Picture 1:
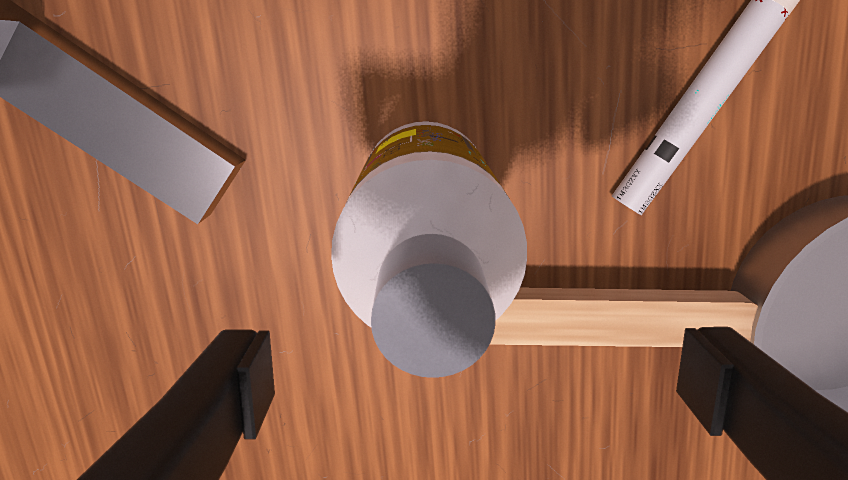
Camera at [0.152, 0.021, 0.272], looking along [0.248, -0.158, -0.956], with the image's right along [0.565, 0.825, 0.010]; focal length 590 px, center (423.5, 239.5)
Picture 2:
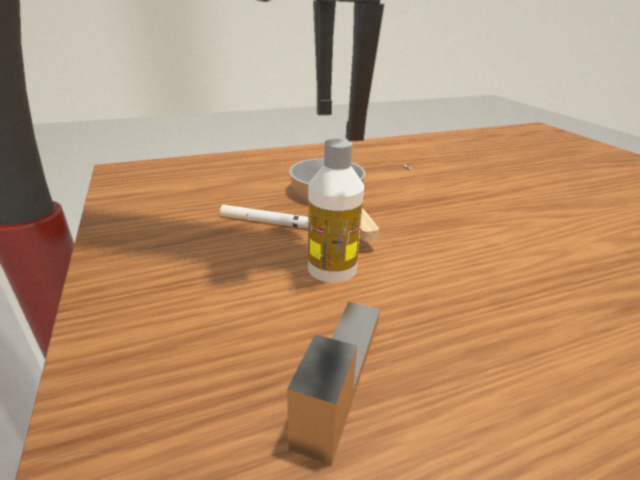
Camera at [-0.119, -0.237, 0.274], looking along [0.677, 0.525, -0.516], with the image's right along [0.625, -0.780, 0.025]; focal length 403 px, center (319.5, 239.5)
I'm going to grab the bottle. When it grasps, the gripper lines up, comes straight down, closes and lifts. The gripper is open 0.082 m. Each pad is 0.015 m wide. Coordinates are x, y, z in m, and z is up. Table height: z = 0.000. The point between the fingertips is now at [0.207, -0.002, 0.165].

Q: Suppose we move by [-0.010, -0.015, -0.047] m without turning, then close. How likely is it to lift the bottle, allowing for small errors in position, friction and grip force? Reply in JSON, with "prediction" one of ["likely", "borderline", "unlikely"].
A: {"prediction": "likely"}

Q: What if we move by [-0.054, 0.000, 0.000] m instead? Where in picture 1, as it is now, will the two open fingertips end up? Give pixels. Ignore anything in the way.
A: [80, 137] and [540, 136]

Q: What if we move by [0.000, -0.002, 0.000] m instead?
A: [264, 367] and [669, 365]

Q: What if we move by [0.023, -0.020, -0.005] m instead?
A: [273, 469] and [637, 466]

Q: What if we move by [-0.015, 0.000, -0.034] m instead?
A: [267, 250] and [594, 249]
